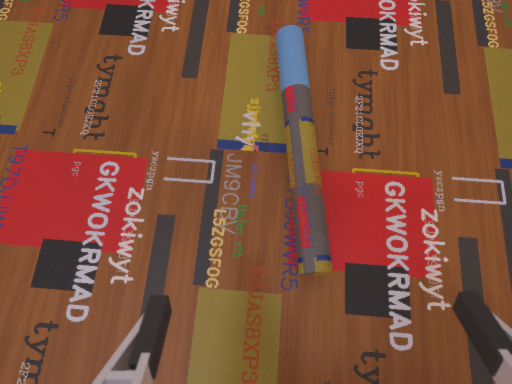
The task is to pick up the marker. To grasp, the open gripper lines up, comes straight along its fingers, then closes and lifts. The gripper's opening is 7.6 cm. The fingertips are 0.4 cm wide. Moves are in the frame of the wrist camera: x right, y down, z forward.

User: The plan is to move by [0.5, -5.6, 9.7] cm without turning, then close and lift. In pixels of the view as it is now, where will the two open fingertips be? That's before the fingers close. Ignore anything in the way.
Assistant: [222, 143] and [364, 140]

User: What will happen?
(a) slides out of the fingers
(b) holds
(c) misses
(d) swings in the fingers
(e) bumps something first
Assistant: b

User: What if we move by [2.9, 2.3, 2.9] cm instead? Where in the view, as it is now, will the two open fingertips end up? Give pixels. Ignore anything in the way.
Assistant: [274, 342] and [492, 340]

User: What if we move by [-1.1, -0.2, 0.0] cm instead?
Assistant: [129, 294] and [412, 290]

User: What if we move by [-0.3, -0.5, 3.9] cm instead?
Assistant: [188, 256] and [390, 254]

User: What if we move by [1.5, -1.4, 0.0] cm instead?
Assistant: [225, 249] and [509, 246]
